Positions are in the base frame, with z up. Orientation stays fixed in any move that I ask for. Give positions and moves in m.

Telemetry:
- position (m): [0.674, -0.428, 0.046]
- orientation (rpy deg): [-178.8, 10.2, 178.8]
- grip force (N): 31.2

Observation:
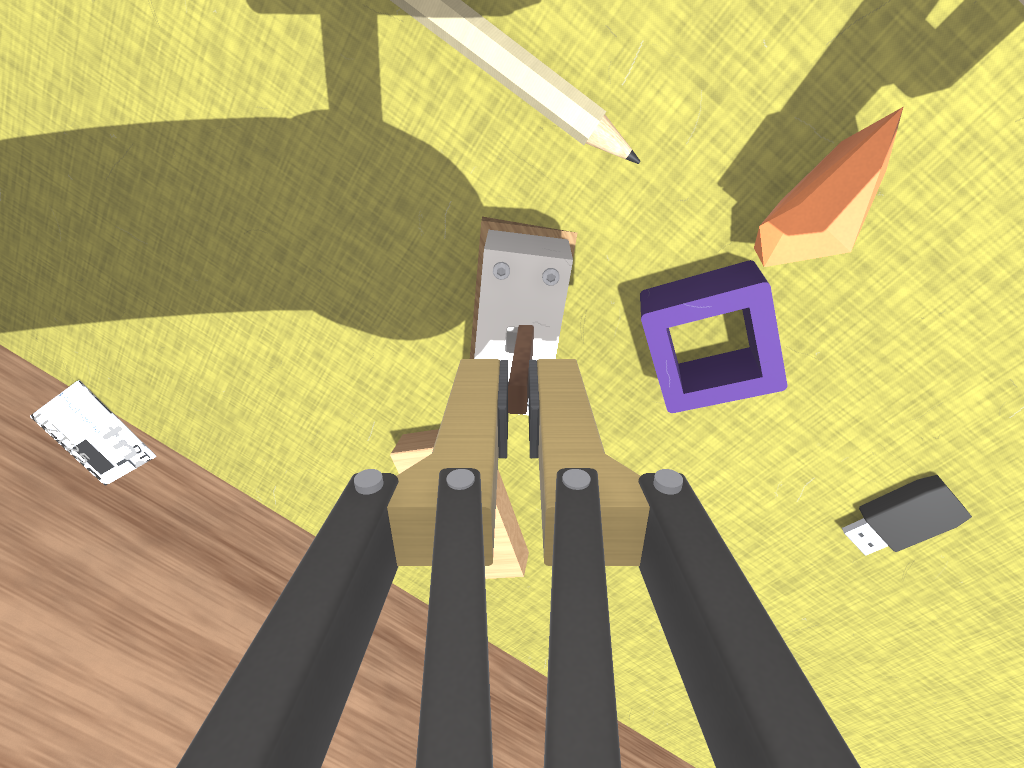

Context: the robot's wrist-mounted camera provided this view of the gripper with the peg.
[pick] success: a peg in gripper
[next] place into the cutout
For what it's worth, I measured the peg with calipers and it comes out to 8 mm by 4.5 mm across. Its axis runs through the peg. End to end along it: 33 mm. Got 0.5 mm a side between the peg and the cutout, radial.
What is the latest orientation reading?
[-178.8, 10.2, 178.8]
